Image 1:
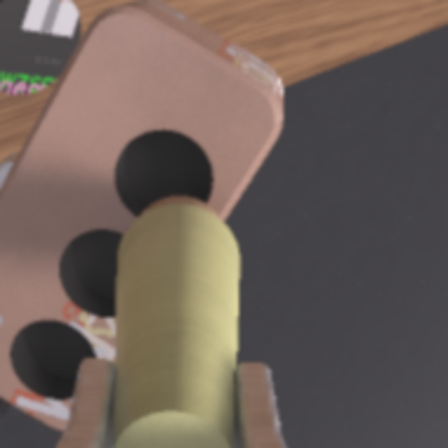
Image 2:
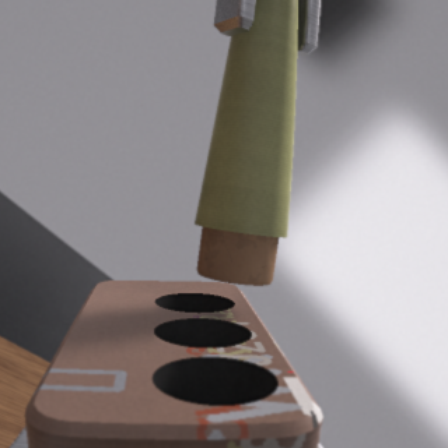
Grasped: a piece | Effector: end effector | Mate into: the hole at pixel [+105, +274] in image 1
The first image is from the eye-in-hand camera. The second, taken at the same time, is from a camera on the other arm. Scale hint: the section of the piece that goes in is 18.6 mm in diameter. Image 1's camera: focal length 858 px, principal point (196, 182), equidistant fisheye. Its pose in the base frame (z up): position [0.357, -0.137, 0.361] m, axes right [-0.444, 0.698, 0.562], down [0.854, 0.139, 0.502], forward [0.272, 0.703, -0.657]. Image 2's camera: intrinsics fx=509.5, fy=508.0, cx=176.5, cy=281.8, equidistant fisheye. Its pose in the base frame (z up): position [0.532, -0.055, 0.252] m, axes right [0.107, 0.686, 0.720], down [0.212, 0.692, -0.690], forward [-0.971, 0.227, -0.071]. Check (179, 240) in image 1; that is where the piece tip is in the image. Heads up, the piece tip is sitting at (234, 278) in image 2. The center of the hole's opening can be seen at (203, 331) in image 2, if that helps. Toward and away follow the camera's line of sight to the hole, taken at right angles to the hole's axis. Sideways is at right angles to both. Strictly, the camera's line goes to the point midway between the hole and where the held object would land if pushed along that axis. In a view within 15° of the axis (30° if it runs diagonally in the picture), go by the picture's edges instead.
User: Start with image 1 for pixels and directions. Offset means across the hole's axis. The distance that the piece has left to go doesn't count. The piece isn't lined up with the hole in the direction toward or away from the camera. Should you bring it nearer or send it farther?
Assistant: Farther
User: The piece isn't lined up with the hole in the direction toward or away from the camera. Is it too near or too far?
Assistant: Too near
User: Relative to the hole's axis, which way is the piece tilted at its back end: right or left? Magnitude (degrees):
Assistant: right, 6°
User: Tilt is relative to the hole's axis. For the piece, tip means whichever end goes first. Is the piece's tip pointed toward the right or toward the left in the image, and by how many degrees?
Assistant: Toward the left, 6°
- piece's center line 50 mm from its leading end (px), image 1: (175, 358)
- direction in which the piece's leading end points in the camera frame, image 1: [-0.01, -0.28, 0.96]
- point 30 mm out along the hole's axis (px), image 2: (208, 186)
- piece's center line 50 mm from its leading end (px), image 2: (260, 73)
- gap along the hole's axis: 7.9 mm
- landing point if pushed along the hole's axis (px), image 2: (232, 309)
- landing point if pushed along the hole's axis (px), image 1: (183, 227)
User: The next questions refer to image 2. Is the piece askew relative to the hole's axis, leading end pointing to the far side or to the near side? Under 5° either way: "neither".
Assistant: neither
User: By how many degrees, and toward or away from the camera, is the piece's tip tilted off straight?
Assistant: 3 degrees, toward the camera.
